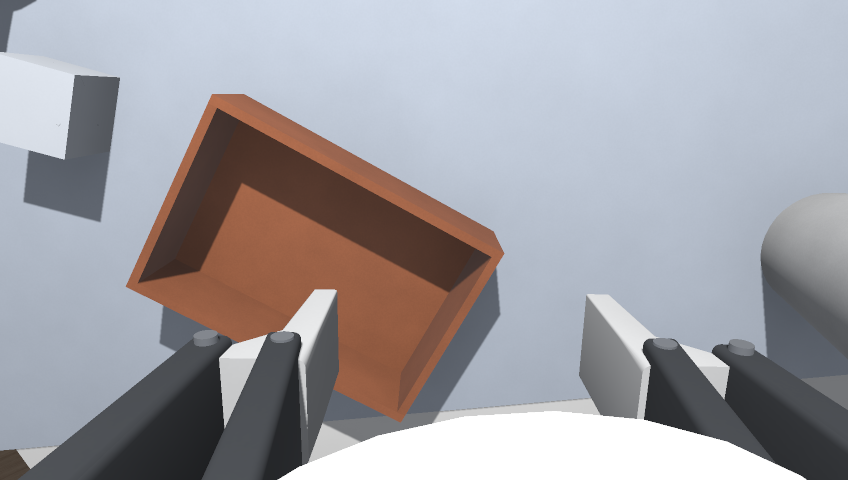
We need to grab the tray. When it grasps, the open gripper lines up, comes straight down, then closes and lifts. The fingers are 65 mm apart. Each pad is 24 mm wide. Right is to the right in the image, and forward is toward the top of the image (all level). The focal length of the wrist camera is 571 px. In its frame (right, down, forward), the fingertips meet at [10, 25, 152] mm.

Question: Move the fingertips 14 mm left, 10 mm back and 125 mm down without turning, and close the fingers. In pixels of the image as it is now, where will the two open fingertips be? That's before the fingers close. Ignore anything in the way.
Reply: [348, 247] and [482, 249]

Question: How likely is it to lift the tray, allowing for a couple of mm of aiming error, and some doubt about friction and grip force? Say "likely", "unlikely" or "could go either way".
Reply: unlikely
